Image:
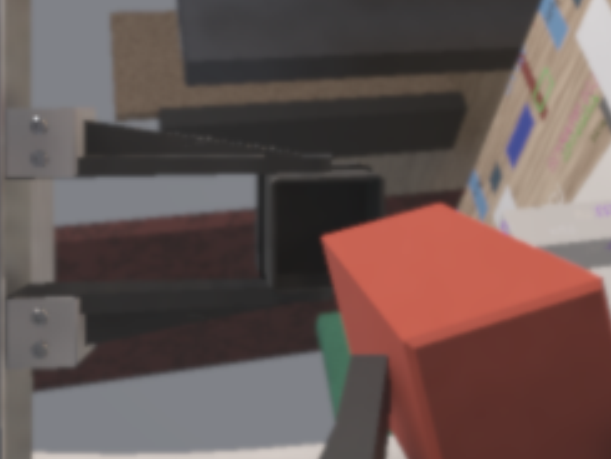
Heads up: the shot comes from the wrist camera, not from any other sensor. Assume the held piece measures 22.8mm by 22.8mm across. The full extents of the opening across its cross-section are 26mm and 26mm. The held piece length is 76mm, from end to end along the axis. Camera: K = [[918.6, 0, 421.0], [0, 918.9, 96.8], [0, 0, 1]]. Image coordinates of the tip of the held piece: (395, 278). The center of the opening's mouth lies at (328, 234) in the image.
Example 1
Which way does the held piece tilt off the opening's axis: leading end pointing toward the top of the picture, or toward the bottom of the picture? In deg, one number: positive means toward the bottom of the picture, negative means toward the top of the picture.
-1
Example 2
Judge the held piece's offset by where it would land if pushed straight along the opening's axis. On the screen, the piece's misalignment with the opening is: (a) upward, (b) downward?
(b) downward
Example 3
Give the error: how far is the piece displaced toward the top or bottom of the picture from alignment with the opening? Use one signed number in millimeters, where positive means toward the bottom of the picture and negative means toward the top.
+1 mm
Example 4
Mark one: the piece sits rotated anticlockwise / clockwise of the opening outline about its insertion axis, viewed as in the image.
anticlockwise
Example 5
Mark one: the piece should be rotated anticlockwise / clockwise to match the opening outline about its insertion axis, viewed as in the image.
clockwise
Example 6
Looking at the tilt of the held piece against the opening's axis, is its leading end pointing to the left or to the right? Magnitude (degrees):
Right, 1 degree
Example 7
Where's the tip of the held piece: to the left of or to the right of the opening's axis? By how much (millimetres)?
Right, 5 mm
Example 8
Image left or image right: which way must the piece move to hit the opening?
Image left
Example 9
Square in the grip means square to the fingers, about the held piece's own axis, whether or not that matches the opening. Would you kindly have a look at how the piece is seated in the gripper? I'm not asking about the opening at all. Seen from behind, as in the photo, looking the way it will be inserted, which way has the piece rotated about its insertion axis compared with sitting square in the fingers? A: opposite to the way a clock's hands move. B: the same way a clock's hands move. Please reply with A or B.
A
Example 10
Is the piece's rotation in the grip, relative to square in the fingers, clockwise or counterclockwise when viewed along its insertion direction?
Counterclockwise
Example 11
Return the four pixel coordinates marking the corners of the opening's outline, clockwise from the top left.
(275, 182), (380, 180), (381, 284), (276, 289)
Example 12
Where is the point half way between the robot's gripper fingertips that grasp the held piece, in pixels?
(504, 373)
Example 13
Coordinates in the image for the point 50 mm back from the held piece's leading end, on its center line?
(466, 348)
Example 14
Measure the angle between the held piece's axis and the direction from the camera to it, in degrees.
15 degrees
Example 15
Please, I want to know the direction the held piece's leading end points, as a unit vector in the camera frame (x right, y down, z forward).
[-0.22, 0.01, 0.98]
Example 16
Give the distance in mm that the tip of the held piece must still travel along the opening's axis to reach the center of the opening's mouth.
Can't tell exactly when looking along the axis: roughly 45 to 69 mm. A look from the side would help.
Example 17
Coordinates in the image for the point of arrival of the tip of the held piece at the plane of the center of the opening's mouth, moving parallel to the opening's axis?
(348, 237)
